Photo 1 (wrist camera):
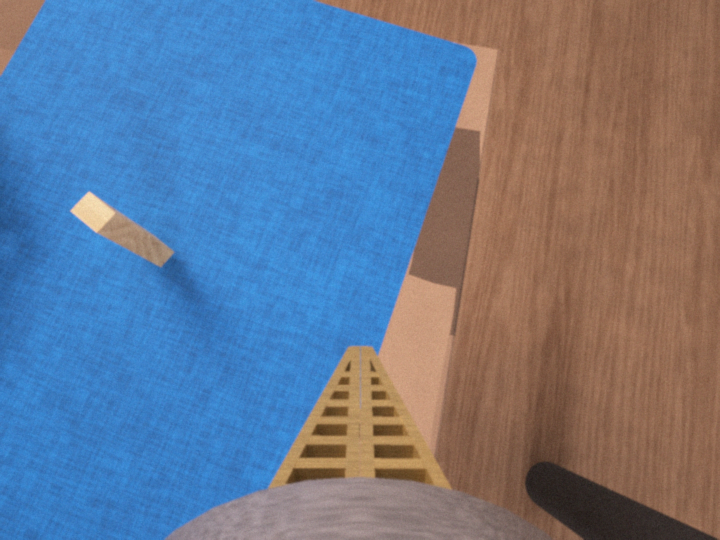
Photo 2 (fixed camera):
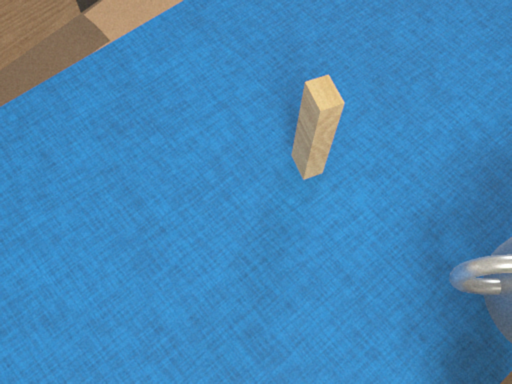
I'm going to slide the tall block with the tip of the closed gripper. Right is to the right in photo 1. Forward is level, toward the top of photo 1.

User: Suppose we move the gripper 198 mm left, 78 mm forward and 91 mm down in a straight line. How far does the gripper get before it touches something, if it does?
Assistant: All the way
